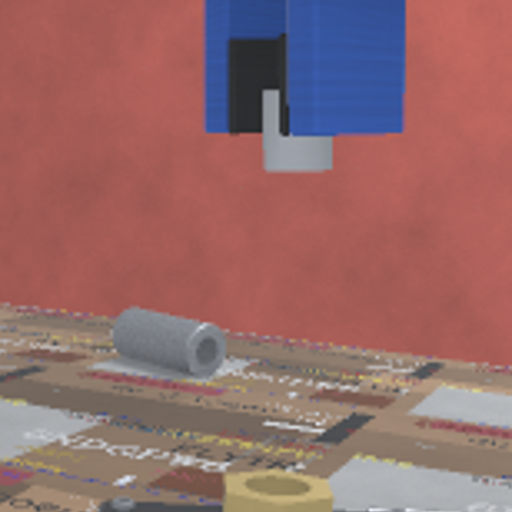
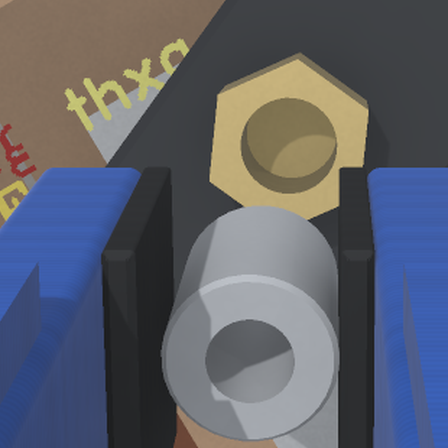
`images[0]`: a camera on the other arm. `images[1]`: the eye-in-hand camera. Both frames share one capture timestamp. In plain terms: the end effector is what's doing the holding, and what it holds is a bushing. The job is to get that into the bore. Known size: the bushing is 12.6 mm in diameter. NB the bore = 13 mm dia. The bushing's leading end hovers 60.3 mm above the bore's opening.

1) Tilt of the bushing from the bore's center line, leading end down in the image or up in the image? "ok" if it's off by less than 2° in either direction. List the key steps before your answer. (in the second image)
Leading end at (261, 278)
10 mm back along its center line: (254, 332)
If it were straight, that would be at (253, 315)
The difference has a component of 16.6 px down in the image
At about 13.28 px/mm, that's 16.6 / 13.28 = 1.3 mm
Its back end leans asin(1.3 / 10) = 7° that way, so its leading end points up in the image
Final answer: up
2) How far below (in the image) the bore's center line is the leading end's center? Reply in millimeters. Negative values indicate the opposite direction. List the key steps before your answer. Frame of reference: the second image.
Leading end at (261, 278), bore at (288, 145)
Gap along the axis ≈ 60.3 mm
Pushed straight in, it lands at (289, 153)
Its miss has a component of 8.1 px down in the image
Scale that way ≈ 7.39 px/mm
Offset = 8.1 / 7.39 = 1.1 mm
Final answer: 1.1
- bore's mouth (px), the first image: (277, 485)
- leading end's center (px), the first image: (298, 168)
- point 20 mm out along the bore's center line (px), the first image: (285, 384)
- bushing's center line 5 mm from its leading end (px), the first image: (298, 141)
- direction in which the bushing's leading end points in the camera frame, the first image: [0.00, 0.96, 0.28]
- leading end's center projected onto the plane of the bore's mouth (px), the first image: (273, 486)
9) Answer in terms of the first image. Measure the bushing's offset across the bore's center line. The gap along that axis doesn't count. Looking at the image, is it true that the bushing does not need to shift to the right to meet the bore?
No
